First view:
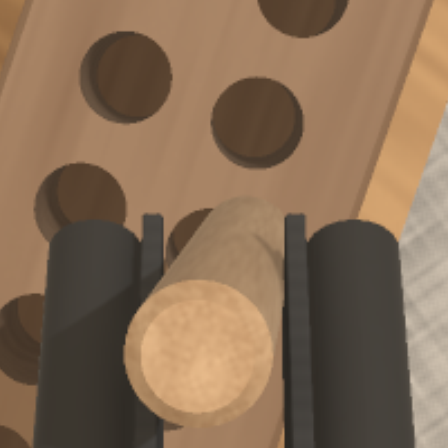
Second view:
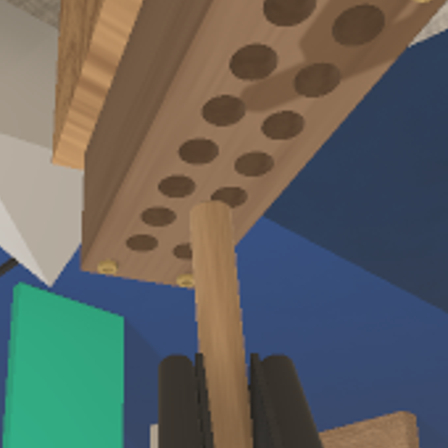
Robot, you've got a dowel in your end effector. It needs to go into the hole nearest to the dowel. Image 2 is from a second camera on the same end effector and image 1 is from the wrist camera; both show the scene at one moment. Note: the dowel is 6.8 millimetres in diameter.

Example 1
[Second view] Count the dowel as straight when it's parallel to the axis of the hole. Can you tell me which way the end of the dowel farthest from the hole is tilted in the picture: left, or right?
Right
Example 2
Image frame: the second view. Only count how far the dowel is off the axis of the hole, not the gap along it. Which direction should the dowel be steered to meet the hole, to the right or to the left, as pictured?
It should be steered to the right.
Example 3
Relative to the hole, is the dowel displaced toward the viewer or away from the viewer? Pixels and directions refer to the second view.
Away from the viewer
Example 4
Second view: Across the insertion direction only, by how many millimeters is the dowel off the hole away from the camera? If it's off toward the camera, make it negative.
+2 mm
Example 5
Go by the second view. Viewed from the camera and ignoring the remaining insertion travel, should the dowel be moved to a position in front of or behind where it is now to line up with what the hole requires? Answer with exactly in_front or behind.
in_front
